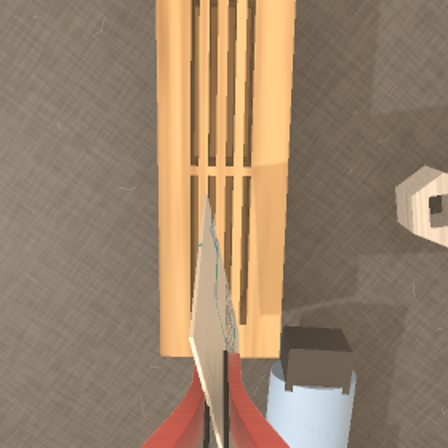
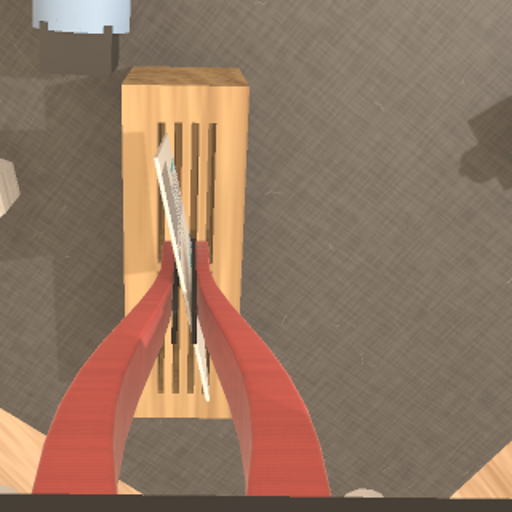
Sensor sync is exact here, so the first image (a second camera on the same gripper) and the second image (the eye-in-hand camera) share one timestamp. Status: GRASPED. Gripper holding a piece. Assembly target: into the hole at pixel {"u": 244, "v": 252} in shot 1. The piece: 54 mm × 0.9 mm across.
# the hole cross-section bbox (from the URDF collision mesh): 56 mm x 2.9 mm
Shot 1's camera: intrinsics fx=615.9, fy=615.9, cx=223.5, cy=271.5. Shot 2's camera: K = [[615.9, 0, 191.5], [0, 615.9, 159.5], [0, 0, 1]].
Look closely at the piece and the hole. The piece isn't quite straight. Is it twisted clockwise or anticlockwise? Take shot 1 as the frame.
anticlockwise

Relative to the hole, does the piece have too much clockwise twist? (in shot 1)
No.

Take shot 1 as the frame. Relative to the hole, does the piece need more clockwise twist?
Yes.

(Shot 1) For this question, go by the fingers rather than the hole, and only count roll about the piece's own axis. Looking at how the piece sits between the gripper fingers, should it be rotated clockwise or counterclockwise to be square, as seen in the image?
Clockwise

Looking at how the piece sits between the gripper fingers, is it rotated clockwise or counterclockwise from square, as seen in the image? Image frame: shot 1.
Counterclockwise

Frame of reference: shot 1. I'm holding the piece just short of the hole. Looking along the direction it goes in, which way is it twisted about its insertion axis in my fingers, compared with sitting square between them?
Counterclockwise

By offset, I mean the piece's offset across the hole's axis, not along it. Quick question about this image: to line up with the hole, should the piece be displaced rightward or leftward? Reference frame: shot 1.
It should be displaced rightward.

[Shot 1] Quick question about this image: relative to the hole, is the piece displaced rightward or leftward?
It's displaced leftward.

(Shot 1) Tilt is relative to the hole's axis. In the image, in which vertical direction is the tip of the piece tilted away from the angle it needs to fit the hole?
Up

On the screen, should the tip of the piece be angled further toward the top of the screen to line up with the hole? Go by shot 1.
No
